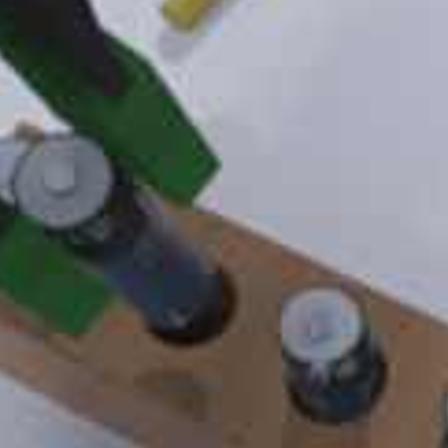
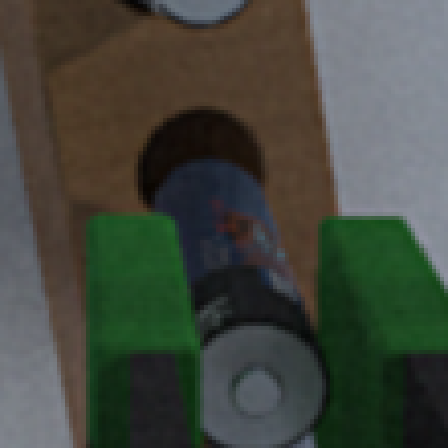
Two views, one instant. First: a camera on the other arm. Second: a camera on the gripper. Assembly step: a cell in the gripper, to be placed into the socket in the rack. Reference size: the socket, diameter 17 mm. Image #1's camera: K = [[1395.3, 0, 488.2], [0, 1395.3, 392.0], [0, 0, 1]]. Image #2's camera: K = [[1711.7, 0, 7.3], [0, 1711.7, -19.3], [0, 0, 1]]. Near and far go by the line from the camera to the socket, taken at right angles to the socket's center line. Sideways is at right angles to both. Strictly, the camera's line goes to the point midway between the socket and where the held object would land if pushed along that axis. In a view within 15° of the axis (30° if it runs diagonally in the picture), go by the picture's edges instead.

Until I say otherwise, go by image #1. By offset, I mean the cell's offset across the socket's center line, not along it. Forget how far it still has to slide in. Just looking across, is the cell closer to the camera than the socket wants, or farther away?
closer
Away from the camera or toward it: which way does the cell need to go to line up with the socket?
away
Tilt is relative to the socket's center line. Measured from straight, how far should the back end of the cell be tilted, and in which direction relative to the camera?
8°, away from the camera
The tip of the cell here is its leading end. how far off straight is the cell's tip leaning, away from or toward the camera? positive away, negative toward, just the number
+8°
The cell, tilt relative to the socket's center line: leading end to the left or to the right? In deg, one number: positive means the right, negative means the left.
7
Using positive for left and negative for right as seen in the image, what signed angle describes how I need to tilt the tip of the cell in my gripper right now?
7°
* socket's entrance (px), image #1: [187, 302]
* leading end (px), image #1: [173, 286]
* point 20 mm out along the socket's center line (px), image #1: [160, 249]
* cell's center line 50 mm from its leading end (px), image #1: [62, 180]
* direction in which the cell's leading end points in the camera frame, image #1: [0.07, 0.21, 0.98]
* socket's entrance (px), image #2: [200, 174]
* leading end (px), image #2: [209, 213]
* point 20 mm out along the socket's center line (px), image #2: [242, 214]
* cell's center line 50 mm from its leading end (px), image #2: [255, 388]
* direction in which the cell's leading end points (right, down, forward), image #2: [0.03, -0.20, 0.98]
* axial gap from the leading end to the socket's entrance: 11.9 mm
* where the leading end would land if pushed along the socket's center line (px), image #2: [185, 189]
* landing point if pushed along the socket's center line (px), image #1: [188, 317]
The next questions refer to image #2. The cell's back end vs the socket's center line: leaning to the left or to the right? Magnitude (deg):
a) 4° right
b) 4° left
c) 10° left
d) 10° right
c
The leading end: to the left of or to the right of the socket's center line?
left
